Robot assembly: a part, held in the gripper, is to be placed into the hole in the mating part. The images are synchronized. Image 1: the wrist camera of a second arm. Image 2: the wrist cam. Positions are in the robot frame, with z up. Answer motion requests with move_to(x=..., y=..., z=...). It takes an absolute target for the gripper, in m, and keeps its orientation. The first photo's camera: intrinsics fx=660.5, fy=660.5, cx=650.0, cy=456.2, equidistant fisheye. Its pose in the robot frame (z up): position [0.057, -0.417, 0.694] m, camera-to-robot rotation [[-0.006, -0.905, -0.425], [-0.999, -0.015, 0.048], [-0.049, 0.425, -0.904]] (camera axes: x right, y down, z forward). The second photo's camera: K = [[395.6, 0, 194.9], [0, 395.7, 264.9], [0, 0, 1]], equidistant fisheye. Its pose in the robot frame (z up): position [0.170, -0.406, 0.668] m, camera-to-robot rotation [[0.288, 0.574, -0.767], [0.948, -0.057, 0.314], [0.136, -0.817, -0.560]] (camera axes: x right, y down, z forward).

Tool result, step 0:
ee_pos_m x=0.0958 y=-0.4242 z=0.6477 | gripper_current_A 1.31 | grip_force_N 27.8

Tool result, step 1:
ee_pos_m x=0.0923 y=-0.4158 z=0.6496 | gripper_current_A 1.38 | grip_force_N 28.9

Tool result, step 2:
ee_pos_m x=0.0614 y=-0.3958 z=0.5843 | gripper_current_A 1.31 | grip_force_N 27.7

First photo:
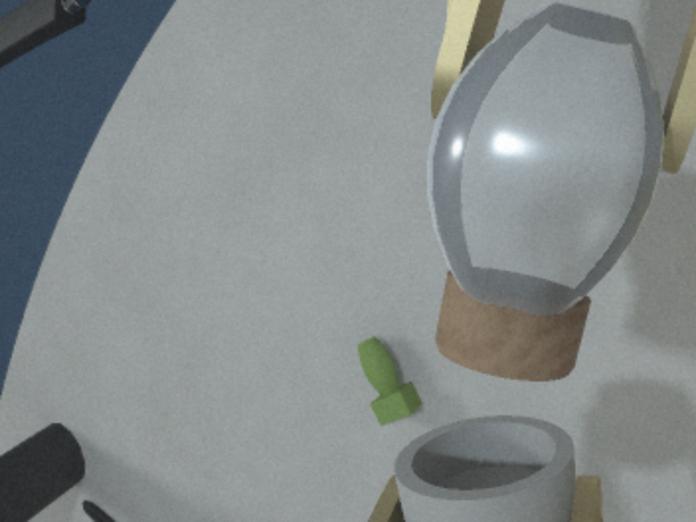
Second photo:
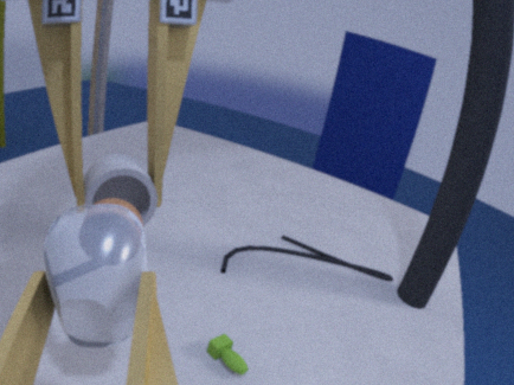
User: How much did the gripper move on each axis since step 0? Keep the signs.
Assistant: x=-0.0344 y=0.0284 z=-0.0634
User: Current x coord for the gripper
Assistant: 0.0614
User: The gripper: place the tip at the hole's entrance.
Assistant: move_to(x=0.0431, y=-0.3901, z=0.5844)
